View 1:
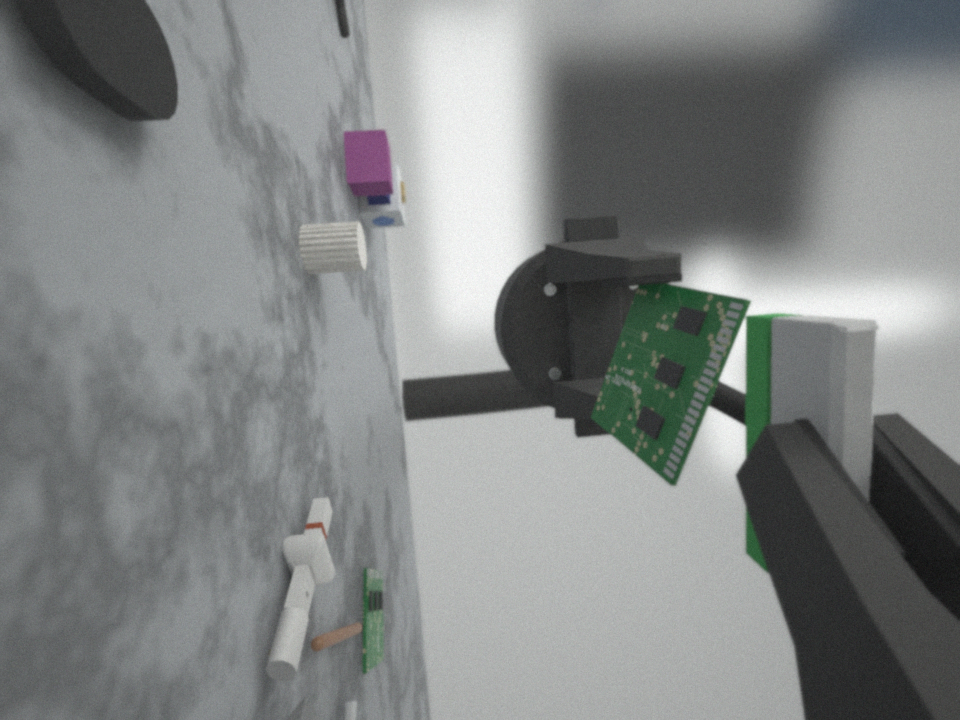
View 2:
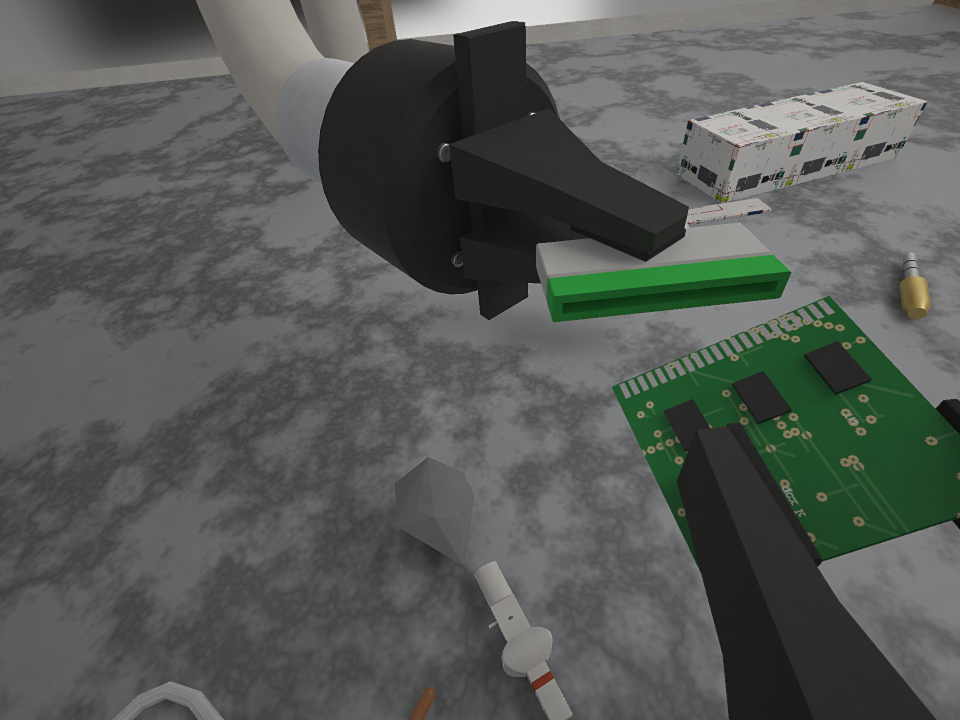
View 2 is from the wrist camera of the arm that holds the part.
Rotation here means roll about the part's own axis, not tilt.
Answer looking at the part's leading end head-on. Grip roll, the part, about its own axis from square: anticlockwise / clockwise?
Clockwise
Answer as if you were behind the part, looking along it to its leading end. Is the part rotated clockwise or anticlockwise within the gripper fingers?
Anticlockwise
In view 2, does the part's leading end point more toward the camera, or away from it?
Away
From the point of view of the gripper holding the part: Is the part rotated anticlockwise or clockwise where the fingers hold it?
Anticlockwise
